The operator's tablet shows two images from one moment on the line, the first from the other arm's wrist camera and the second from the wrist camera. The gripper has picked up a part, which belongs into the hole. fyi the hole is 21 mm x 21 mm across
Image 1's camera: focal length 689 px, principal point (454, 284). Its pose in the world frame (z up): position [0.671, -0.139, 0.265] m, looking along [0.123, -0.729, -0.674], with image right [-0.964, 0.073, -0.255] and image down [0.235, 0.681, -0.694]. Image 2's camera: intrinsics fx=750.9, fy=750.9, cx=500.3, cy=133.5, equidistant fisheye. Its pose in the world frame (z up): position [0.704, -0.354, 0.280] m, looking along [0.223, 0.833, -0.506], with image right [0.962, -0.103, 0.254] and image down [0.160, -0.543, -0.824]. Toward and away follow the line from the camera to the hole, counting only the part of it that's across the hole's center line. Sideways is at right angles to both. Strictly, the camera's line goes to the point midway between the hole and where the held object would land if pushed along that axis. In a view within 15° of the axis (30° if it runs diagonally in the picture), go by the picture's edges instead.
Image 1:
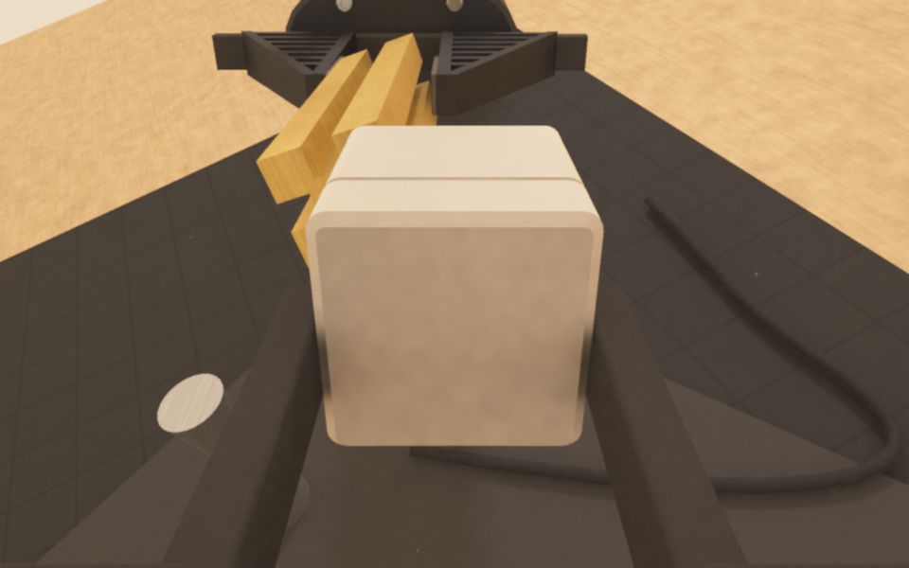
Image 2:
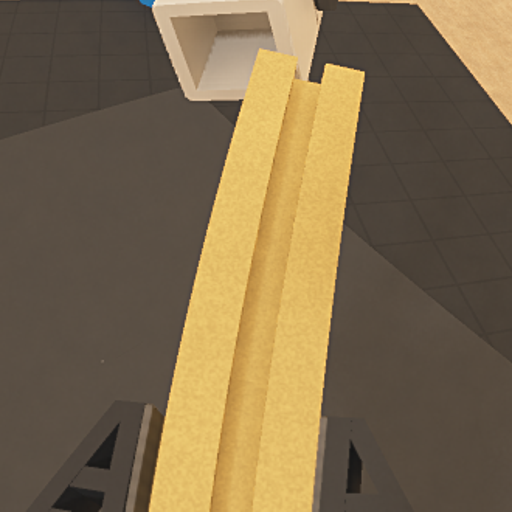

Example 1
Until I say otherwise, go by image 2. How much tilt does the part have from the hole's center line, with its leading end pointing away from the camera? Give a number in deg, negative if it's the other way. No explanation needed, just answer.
0
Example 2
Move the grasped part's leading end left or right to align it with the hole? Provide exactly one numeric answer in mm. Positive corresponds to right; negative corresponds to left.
-16.9
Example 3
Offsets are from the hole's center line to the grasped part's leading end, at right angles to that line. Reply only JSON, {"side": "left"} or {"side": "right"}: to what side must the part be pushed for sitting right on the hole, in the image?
{"side": "left"}
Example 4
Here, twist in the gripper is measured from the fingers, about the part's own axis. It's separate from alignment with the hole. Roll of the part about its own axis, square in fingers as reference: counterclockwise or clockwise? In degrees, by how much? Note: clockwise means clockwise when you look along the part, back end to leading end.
clockwise, 19°
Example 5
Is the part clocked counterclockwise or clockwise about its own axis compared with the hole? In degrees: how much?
clockwise, 19°
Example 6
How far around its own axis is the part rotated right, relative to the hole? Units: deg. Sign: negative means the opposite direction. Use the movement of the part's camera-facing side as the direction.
19
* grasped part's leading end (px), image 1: (341, 199)
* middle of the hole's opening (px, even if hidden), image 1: (454, 223)
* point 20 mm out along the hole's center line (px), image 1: (454, 177)
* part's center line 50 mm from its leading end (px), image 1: (376, 116)
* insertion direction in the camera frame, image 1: [0.00, 0.46, -0.89]
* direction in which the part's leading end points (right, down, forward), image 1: [-0.01, 0.48, -0.88]
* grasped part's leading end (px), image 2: (304, 97)
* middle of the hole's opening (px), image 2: (229, 53)
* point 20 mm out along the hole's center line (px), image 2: (206, 125)
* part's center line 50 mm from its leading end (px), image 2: (257, 331)
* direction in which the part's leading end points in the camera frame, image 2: [-0.02, -0.74, 0.67]
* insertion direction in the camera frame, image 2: [-0.03, -0.75, 0.66]
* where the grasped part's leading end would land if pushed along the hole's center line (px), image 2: (313, 54)
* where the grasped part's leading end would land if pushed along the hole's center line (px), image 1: (329, 230)
